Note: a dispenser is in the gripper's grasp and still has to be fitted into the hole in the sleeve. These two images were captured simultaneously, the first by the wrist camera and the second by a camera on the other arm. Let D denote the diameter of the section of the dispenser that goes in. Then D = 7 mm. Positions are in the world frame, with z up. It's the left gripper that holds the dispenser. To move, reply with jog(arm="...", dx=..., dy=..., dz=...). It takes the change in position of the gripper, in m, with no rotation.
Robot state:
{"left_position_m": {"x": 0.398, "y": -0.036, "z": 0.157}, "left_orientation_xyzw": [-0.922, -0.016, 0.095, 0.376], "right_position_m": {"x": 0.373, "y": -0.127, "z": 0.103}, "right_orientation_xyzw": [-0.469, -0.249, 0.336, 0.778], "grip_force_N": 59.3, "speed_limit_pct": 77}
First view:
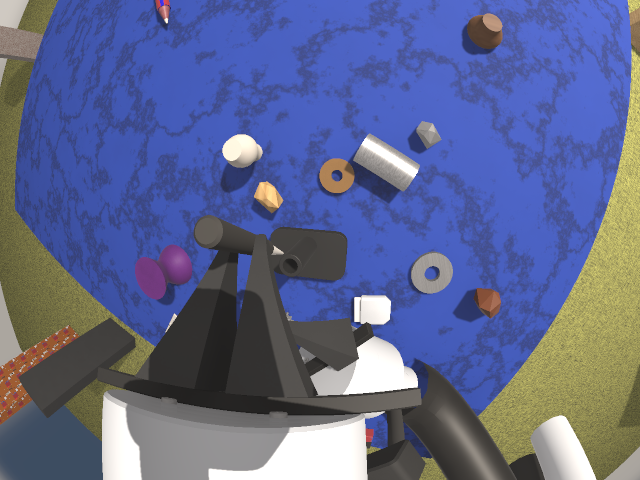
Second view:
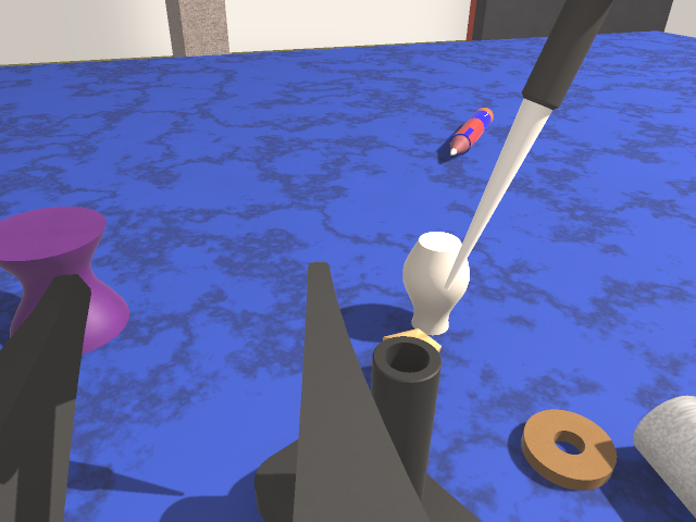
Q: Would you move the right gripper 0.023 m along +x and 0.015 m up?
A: jog(arm="right", dx=0.023, dy=0.000, dz=0.015)

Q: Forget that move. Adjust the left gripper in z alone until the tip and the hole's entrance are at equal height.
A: jog(arm="left", dx=0.000, dy=0.000, dz=-0.015)
